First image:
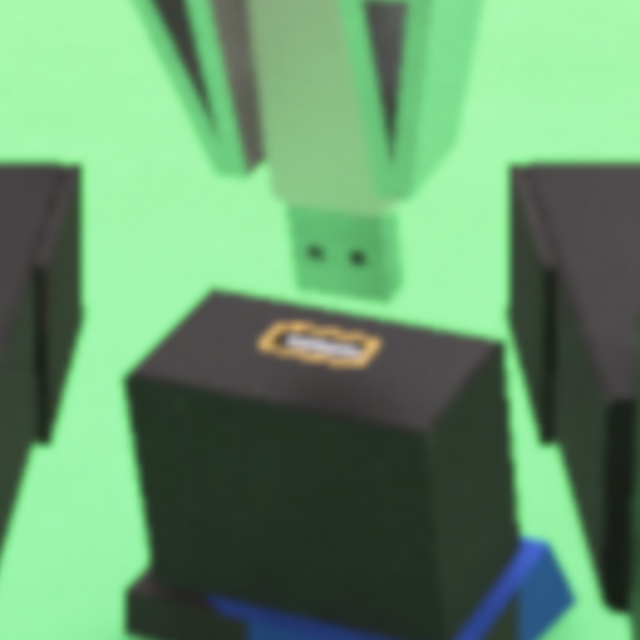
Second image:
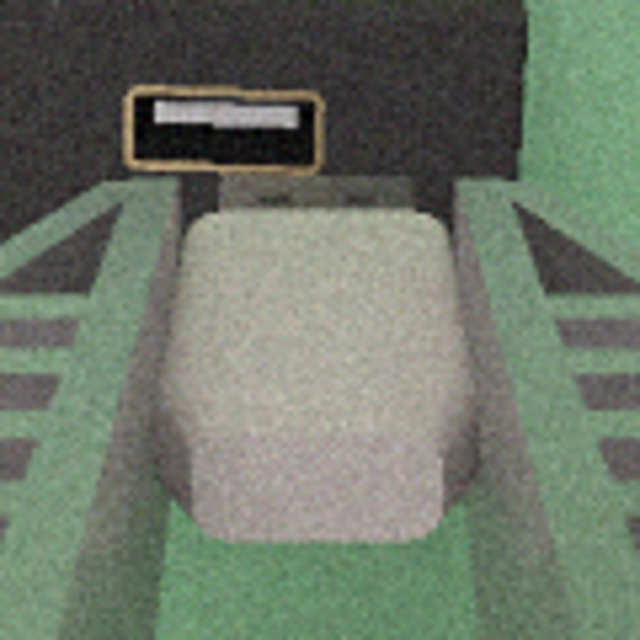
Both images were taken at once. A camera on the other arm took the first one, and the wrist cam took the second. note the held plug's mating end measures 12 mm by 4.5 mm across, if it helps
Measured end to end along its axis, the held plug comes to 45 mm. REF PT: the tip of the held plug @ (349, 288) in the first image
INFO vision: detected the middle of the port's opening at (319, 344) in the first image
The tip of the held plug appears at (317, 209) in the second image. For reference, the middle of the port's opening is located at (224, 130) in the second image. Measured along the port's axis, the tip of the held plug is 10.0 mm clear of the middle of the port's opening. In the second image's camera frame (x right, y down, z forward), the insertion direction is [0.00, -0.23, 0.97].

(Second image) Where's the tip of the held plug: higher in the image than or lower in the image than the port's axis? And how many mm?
lower, 3 mm

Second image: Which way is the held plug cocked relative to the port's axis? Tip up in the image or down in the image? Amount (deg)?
0°

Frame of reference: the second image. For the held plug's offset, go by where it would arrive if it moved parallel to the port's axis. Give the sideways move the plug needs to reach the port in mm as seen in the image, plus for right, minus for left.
-6 mm

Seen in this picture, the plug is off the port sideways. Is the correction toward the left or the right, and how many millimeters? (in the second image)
Toward the left, 6 mm

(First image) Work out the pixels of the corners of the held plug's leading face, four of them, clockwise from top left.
(311, 272), (405, 286), (389, 306), (294, 291)

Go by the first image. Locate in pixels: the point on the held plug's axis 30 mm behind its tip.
(323, 52)

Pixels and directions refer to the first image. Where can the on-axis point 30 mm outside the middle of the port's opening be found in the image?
(292, 116)

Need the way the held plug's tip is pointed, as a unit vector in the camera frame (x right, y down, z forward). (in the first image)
[0.11, 0.89, 0.44]

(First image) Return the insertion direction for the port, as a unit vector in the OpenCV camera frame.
[0.10, 0.89, 0.44]

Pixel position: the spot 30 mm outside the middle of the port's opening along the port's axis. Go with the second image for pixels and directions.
(205, 263)

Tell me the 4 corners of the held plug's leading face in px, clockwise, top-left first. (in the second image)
(222, 175), (412, 174), (411, 243), (222, 243)

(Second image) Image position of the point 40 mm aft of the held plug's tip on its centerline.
(318, 444)

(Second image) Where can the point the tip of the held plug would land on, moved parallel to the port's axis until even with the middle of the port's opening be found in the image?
(316, 168)

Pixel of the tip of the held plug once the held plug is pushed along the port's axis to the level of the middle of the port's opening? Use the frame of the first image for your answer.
(358, 363)
